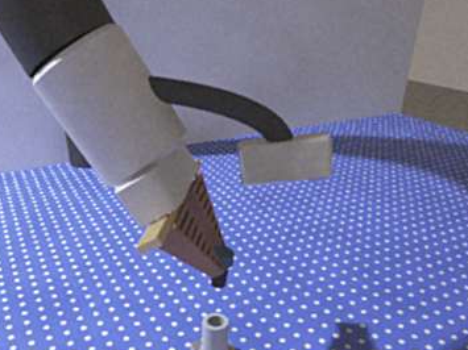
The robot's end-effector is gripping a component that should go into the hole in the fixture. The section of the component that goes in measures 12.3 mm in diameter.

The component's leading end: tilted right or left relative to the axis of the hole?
Left
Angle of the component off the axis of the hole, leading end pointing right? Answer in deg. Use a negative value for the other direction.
-4
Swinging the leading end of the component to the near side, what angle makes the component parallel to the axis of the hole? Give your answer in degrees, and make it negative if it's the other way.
0
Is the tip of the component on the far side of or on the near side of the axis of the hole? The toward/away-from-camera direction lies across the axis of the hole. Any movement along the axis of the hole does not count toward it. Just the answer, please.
Far side
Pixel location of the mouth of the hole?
[215, 321]
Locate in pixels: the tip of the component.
[218, 284]
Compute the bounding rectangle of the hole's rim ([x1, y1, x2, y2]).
[207, 315, 224, 326]
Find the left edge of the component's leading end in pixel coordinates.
[210, 283]
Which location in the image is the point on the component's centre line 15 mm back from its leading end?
[220, 266]
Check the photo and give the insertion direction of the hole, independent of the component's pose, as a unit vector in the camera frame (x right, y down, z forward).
[0.01, 0.87, 0.50]
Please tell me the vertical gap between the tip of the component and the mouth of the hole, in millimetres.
29.5
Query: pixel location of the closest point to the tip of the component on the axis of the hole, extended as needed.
[216, 288]
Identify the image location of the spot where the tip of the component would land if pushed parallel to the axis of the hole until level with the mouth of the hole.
[217, 316]
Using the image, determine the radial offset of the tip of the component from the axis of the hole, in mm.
5.1
